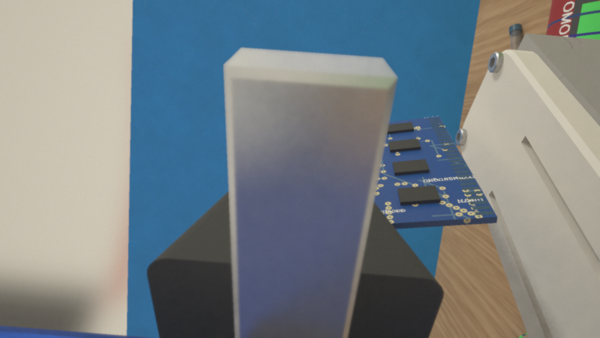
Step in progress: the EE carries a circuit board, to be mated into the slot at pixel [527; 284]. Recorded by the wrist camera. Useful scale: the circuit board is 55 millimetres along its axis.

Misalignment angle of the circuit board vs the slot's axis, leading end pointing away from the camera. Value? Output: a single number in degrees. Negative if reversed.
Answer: -11

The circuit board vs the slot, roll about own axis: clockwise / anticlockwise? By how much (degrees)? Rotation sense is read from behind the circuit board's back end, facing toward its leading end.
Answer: 15° anticlockwise

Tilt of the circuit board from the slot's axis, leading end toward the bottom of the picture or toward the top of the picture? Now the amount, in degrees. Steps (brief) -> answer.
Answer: Leading end at [460, 155]
20 mm back along its center line: [387, 162]
If it were straight, that would be at [389, 148]
The difference has a component of 12.4 px toward the bottom of the picture
At about 3.47 px/mm, that's 12.4 / 3.47 = 3.6 mm
Its back end leans asin(3.6 / 20) = 10° that way, so its leading end points toward the top of the picture
Answer: 10° up

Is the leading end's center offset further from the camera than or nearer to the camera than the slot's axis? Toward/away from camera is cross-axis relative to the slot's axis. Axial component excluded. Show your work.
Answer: Leading end at [460, 155], slot at [527, 284]
Gap along the axis ≈ 13.0 mm
Pushed straight in, it lands at [507, 160]
Its miss has a component of 26.6 px further from the camera
Scale that way ≈ 2.26 px/mm
Offset = 26.6 / 2.26 = 11.8 mm
Answer: further
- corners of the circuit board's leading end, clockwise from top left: [439, 116], [496, 214], [495, 220], [439, 121]
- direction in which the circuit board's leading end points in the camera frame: [0.97, -0.09, -0.20]
